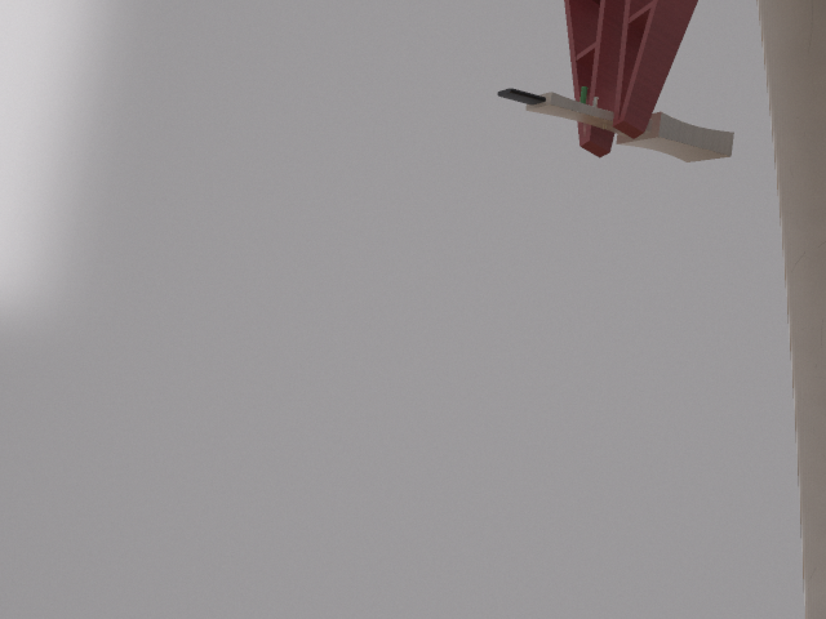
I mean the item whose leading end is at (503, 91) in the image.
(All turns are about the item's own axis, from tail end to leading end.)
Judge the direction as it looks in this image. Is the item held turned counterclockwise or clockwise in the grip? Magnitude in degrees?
17° clockwise
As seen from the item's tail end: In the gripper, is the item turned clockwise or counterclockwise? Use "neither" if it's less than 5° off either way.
counterclockwise
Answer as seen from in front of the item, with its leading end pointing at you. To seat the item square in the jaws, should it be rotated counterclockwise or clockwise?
counterclockwise
